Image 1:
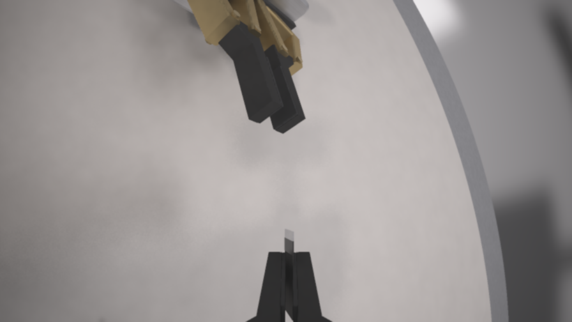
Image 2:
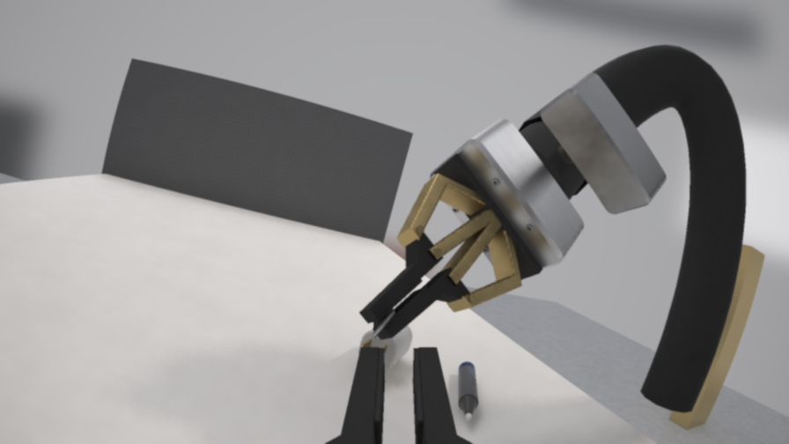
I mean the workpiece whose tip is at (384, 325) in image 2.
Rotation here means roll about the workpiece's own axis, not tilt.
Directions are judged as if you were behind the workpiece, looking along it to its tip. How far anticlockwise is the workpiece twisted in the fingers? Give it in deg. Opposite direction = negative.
-13.6
